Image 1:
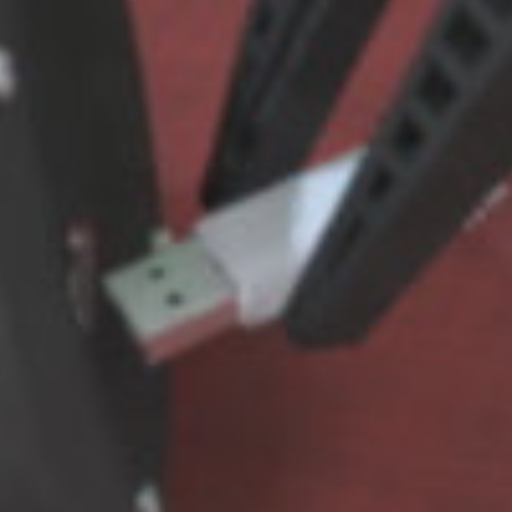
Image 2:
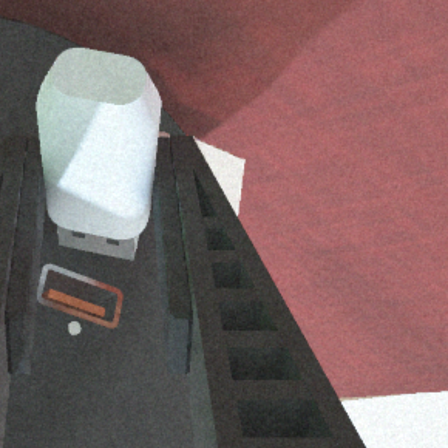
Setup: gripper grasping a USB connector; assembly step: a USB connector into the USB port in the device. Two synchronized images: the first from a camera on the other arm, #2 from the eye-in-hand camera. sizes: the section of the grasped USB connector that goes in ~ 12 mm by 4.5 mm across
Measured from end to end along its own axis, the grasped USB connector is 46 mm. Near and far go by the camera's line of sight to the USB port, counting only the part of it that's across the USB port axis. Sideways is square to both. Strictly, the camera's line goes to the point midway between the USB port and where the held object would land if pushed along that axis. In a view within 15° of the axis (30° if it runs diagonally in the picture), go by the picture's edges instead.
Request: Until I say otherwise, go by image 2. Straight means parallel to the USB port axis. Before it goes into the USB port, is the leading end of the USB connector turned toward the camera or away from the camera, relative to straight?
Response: away

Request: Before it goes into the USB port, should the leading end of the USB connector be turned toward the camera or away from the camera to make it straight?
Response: toward

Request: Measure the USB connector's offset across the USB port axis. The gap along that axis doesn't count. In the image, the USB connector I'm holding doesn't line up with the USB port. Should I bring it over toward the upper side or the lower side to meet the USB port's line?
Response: lower

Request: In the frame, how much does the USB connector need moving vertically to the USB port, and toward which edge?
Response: 5.7 mm, toward the bottom edge

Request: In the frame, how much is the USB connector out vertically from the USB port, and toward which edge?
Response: 5.7 mm, toward the top edge

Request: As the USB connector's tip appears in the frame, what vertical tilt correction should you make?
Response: Tip tilted up

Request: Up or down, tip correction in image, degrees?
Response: Up 19°

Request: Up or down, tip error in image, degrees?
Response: Down 19°

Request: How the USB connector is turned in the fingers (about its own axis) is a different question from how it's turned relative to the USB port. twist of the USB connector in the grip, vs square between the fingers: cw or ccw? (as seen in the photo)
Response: cw

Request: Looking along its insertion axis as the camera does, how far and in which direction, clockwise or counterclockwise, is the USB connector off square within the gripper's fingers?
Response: It's 13° clockwise off square in the fingers.

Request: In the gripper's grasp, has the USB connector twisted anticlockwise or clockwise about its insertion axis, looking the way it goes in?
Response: Clockwise

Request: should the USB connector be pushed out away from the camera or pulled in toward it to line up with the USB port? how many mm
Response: pulled in toward the camera, 6.5 mm

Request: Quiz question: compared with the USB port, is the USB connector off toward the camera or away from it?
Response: Away from it
